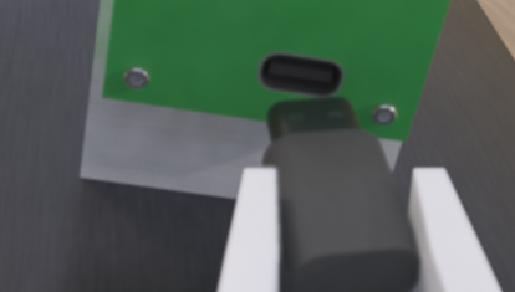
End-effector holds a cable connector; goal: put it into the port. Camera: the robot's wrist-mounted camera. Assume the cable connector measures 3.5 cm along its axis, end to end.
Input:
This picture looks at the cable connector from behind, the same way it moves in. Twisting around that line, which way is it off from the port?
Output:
Counterclockwise.

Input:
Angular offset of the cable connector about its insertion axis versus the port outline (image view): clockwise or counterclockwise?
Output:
counterclockwise

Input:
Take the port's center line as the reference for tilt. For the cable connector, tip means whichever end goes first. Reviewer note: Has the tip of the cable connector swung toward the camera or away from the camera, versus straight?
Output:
The tip has swung 2° toward the camera.

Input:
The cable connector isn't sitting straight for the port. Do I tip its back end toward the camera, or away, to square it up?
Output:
Toward

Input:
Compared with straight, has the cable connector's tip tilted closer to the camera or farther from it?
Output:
Closer to the camera.

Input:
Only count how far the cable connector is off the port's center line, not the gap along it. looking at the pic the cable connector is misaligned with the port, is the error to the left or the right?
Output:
to the right

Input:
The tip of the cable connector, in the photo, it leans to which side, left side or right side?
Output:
left

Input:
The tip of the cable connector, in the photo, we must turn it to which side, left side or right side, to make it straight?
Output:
right

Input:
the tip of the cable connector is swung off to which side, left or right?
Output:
left

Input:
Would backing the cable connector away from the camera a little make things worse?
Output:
No
